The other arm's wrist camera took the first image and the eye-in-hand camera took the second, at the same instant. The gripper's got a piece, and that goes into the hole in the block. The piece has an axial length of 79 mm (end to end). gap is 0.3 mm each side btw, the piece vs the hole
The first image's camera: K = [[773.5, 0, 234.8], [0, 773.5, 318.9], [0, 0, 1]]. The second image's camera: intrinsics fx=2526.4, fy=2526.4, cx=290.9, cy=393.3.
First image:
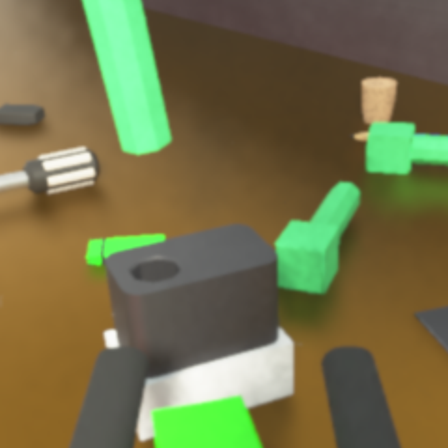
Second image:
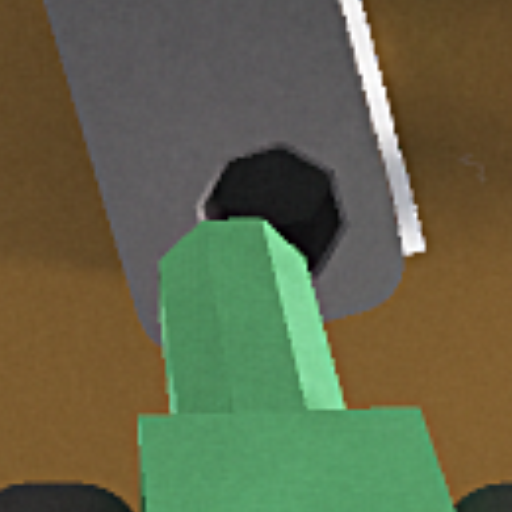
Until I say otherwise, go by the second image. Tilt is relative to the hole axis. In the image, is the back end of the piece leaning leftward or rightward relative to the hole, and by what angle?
Rightward, 5°
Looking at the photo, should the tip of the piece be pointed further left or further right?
It should be pointed further right.
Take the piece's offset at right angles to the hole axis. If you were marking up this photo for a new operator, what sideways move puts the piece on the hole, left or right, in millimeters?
Right, 3.7 mm
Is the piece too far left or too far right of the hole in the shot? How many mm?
Left, 3.7 mm
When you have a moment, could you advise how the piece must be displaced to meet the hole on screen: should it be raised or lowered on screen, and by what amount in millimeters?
Lowered, 1.5 mm
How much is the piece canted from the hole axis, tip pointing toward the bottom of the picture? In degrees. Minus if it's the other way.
-7
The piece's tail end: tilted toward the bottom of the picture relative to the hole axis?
yes
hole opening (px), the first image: x=155, y=268
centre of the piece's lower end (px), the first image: x=146, y=141
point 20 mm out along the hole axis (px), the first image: x=149, y=211
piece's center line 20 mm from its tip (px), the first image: x=130, y=75
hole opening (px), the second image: x=272, y=216
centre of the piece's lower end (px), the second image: x=232, y=288
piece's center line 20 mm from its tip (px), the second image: x=246, y=365
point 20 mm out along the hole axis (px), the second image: x=270, y=255
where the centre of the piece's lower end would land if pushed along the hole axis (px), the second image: x=240, y=203
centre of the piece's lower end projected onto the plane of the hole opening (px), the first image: x=159, y=262
